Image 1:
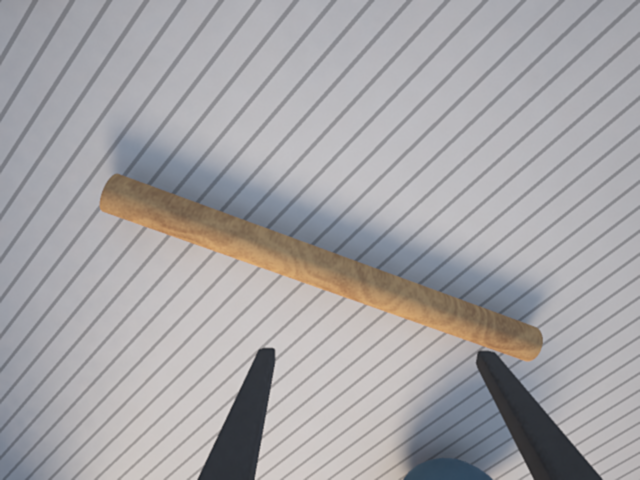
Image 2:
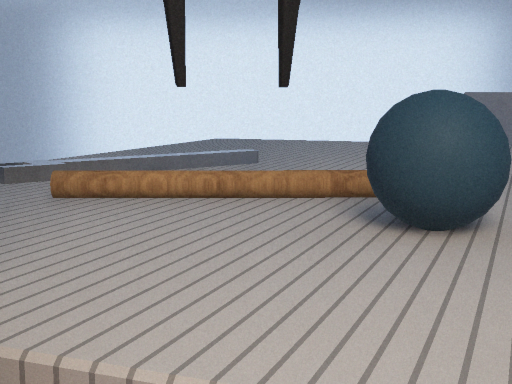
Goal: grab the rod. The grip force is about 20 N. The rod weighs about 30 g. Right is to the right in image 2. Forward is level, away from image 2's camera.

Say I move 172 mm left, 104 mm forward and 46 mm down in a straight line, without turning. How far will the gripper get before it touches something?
All the way
